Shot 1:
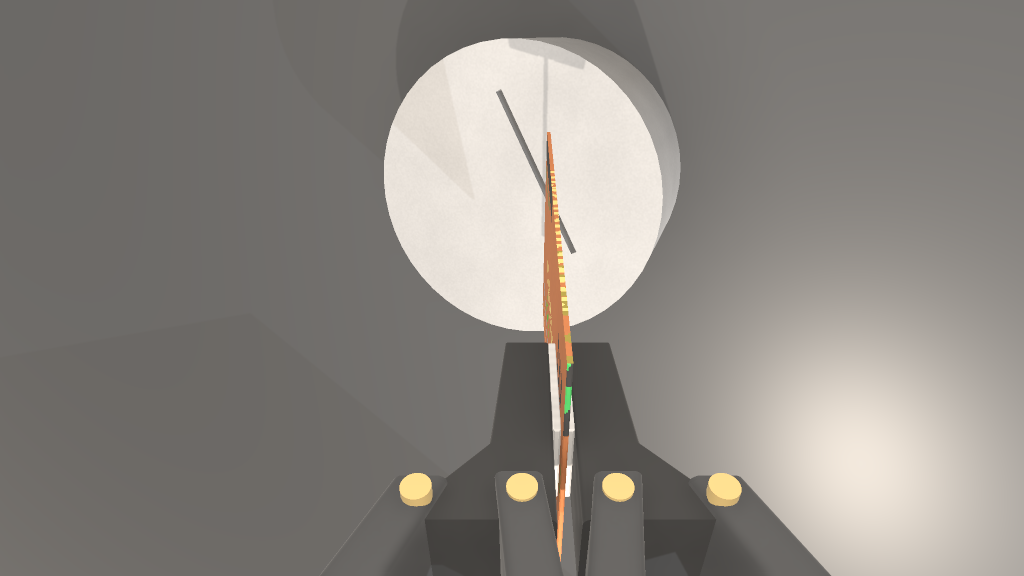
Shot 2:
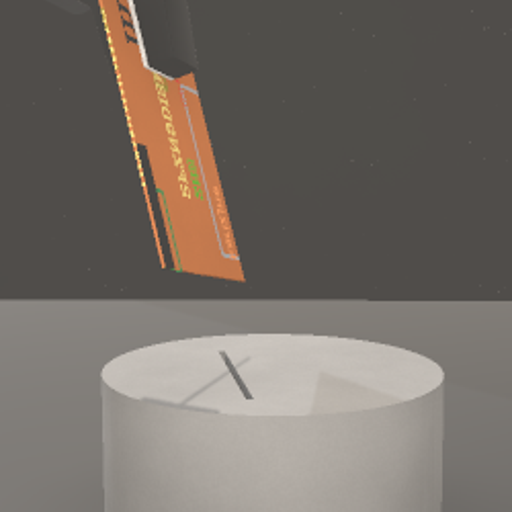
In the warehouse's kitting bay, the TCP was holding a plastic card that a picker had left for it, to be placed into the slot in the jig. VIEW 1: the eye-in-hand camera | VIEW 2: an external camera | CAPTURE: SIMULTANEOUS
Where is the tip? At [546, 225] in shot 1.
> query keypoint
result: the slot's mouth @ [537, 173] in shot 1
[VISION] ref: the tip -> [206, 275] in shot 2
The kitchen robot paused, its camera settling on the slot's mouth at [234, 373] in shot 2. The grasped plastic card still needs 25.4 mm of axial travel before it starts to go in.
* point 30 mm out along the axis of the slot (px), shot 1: [502, 195]
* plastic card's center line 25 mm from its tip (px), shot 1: [549, 277]
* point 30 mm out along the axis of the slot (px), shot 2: [234, 265]
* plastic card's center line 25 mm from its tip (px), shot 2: [186, 191]
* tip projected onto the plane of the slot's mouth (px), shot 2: [207, 363]
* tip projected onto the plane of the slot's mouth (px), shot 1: [570, 203]
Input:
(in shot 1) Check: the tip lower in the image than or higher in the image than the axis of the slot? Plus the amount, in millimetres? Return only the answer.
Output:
9 mm lower
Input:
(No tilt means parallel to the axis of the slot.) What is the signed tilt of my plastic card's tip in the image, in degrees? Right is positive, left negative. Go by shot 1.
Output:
-19°
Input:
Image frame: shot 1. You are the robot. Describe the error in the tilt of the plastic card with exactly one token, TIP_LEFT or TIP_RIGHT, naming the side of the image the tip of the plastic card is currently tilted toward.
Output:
TIP_LEFT
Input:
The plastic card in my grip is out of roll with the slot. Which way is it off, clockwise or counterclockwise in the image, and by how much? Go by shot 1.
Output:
Clockwise, by 29°.
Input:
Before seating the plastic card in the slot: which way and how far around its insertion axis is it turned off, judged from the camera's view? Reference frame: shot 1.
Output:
clockwise 29°
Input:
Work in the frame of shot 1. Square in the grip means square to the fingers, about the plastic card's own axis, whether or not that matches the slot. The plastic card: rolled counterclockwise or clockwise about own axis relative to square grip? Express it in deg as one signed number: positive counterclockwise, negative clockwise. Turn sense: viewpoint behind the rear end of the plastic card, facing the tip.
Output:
0
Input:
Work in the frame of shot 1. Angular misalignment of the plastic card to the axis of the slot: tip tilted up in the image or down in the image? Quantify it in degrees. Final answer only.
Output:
13° up
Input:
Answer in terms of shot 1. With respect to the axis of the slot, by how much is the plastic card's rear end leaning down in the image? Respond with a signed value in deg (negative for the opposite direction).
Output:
13
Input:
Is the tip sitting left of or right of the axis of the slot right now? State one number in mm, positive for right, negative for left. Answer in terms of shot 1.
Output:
11
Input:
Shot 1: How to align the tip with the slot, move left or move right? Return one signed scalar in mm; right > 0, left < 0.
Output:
-11
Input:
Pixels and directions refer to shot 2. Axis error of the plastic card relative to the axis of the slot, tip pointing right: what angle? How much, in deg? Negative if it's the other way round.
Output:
13
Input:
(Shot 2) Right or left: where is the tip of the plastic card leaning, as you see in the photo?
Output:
right
